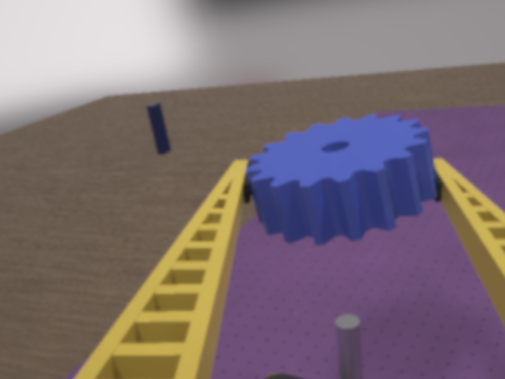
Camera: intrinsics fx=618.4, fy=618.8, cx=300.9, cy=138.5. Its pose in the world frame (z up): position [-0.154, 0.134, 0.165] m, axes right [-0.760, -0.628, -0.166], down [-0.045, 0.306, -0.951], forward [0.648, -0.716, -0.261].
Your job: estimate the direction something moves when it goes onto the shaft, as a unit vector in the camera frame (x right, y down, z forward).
[0.08, 0.95, 0.31]
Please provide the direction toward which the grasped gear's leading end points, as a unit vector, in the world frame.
[-0.02, -0.07, -1.00]
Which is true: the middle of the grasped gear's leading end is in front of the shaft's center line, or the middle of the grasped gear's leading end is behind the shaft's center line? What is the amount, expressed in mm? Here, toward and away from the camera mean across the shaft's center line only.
In front, 4 mm
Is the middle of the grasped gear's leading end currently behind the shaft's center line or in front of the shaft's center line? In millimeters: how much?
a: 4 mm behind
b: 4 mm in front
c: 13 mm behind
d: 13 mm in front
b
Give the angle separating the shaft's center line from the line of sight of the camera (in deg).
55.5°
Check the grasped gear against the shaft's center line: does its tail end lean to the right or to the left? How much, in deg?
Left, 8.2°
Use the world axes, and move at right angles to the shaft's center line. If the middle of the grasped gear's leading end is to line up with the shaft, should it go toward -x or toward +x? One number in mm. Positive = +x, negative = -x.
4
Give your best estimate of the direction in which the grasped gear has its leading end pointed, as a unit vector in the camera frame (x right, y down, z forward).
[0.22, 0.93, 0.30]
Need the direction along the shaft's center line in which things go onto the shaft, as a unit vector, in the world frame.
[0.09, 0.02, -1.00]
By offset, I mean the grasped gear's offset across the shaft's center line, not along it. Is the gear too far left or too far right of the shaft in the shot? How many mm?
Right, 2 mm
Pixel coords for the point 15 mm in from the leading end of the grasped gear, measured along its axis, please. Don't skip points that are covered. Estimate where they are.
(335, 149)
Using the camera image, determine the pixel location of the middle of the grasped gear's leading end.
(347, 199)
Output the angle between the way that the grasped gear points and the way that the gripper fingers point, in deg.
90.0°
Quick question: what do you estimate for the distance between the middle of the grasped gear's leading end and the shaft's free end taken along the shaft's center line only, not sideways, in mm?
42 mm
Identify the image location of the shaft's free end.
(347, 321)
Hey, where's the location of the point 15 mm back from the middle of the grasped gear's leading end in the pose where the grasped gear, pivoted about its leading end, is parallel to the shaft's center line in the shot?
(343, 147)
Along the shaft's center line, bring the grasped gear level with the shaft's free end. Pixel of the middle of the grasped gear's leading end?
(355, 329)
